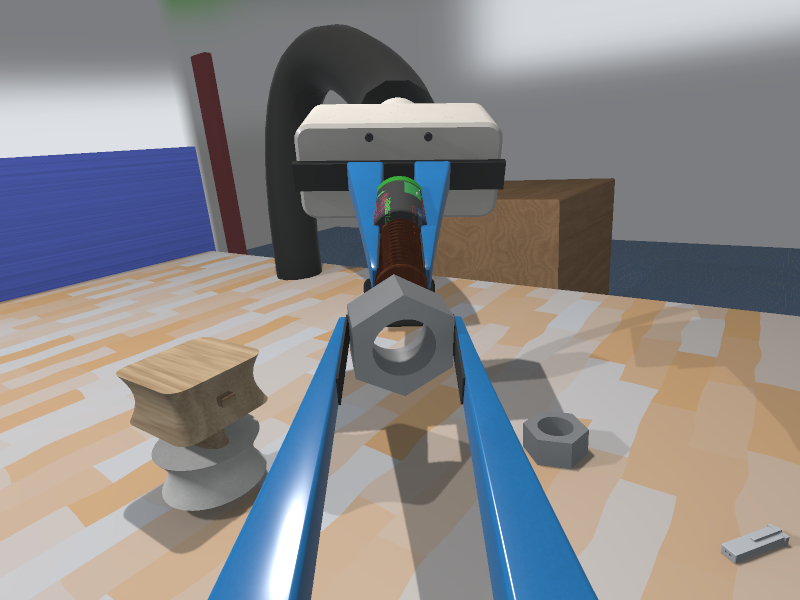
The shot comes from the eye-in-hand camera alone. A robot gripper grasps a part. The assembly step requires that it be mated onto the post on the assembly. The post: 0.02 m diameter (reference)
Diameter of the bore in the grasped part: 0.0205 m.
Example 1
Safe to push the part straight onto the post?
Not yet. Tilt the part's rear end 11° left and 7° farther from the camera, pivoting on its leading end. Shift the part 2.4 mm right and 5.6 mm closer to the camera. Then push it straight on.
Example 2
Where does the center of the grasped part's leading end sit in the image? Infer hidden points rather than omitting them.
[394, 323]
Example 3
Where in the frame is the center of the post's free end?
[401, 288]
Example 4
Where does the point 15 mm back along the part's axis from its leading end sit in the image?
[403, 345]
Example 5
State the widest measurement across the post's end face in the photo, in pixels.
49 px
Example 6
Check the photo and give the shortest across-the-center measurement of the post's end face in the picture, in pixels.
42 px
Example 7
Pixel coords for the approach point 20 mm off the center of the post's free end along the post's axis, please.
[401, 319]
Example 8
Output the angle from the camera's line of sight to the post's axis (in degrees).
31°
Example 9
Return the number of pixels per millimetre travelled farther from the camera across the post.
2.4
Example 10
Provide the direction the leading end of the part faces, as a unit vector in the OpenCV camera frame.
[-0.19, -0.42, 0.89]
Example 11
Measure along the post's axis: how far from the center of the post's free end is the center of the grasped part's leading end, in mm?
14.3 mm
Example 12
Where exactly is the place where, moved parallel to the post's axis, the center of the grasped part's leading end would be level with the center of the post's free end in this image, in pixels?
[394, 301]
